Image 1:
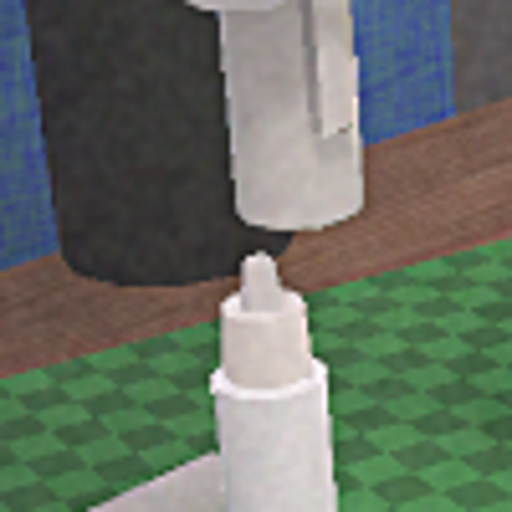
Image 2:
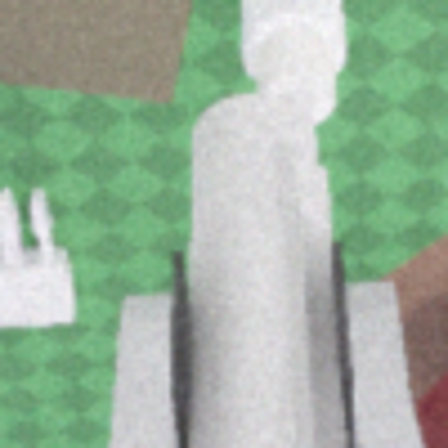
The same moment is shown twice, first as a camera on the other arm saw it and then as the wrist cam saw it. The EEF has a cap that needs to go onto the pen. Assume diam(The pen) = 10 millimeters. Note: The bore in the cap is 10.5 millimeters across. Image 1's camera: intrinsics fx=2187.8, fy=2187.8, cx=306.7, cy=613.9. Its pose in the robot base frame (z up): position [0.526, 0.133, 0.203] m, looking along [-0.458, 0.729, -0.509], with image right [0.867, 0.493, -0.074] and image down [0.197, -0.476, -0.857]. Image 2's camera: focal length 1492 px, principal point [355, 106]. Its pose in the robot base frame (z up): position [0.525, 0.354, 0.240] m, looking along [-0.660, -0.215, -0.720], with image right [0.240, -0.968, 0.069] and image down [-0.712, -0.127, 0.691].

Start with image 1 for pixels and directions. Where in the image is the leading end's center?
[300, 207]
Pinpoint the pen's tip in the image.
[258, 259]
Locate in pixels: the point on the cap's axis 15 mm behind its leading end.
[289, 72]
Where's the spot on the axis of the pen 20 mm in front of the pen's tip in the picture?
[241, 78]
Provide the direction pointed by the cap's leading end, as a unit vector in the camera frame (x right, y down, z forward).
[0.07, 0.86, 0.51]
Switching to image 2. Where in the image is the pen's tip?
[298, 131]
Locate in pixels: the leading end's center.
[253, 136]
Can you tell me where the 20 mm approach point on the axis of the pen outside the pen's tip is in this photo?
[306, 261]
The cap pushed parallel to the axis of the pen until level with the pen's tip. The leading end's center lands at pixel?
[253, 111]
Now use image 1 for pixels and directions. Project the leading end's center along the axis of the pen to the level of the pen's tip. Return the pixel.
[303, 242]
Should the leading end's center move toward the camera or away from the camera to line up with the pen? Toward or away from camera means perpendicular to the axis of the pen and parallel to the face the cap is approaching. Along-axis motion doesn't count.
toward
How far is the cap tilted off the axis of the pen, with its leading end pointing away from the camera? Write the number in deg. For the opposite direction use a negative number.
0.0
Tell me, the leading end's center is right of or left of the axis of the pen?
right
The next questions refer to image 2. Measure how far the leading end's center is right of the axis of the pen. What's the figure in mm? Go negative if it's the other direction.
-5.2
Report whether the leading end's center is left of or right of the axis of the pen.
left
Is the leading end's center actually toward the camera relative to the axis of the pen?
yes
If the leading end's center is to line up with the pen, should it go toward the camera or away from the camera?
away
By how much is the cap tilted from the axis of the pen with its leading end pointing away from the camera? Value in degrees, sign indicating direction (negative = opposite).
0.0
